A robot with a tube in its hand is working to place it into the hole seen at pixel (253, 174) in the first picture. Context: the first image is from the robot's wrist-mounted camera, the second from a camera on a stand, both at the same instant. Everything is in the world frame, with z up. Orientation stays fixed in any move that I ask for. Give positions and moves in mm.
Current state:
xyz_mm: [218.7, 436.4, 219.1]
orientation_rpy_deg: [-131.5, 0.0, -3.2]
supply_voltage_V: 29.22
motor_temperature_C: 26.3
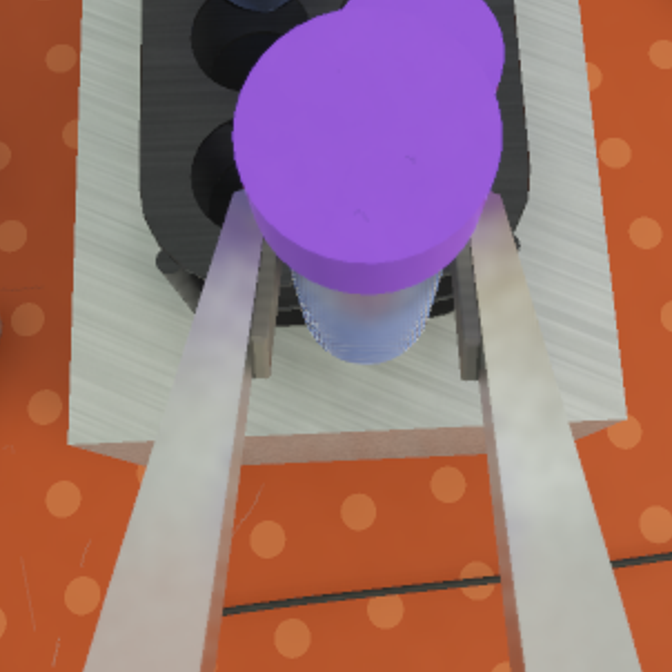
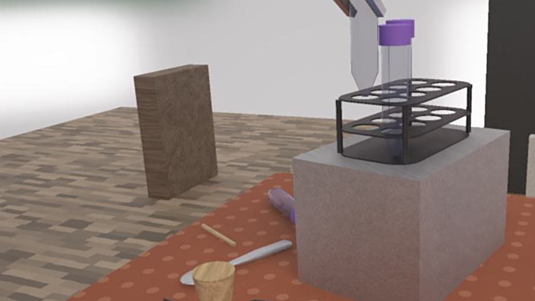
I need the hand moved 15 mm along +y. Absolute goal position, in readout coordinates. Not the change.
[218.7, 451.4, 219.1]
